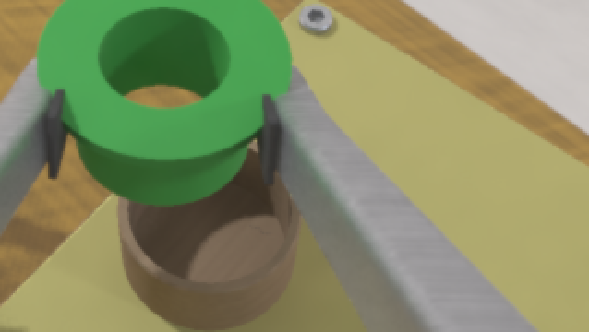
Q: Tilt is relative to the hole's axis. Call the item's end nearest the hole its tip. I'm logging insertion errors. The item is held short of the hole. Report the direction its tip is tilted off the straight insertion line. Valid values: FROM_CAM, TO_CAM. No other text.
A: TO_CAM
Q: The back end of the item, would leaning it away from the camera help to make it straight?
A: No
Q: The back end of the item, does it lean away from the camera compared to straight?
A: Yes
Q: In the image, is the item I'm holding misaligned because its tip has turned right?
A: No
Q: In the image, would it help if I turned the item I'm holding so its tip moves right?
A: Yes
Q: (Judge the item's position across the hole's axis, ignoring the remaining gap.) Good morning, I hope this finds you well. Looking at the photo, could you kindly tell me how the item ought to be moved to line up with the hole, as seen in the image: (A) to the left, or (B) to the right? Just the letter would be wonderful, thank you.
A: B
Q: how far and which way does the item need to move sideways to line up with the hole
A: 7.5 mm right
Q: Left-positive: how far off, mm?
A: 7.5 mm
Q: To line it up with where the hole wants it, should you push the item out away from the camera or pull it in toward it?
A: Pull in
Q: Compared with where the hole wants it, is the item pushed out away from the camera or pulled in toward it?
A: Pushed out
